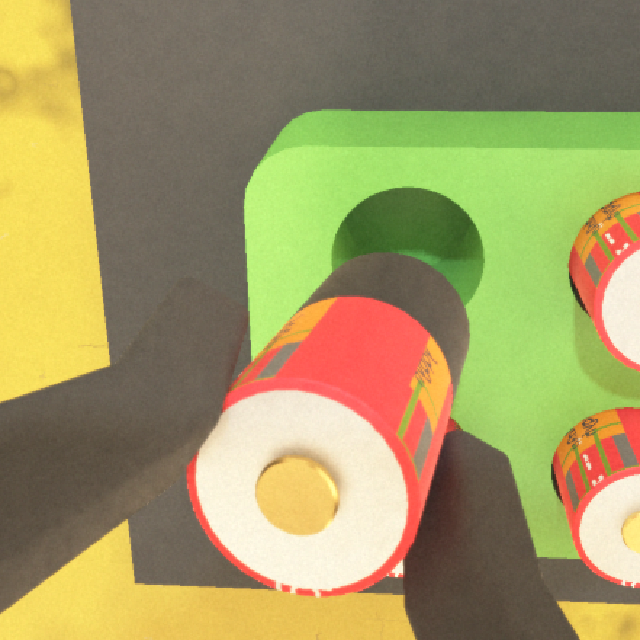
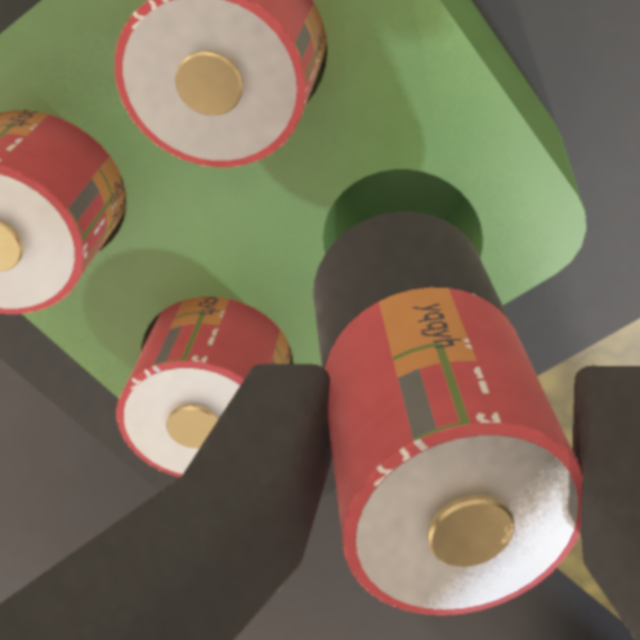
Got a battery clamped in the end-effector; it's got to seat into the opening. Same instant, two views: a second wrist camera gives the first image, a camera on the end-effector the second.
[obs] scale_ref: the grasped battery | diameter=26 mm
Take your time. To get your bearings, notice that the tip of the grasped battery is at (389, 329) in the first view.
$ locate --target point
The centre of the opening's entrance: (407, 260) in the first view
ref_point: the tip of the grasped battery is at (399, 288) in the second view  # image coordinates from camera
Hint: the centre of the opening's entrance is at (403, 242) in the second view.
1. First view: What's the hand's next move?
Tilt the battery's rear end 10° right and 4° away from the camera, pivoting on its leading end. Shift the battery 2.7 mm right and 3.4 mm towards the camera. Then guide it straight in.
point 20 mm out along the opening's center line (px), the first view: (406, 304)
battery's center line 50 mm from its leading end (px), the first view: (298, 492)
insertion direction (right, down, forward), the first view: [0.06, -0.34, 0.94]
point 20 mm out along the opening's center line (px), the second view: (398, 304)
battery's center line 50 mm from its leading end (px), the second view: (469, 526)
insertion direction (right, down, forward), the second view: [-0.04, -0.49, 0.87]
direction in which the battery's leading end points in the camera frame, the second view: [-0.22, -0.45, 0.87]
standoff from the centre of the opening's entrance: 22.5 mm
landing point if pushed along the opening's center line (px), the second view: (404, 220)
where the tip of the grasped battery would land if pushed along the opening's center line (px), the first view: (392, 277)
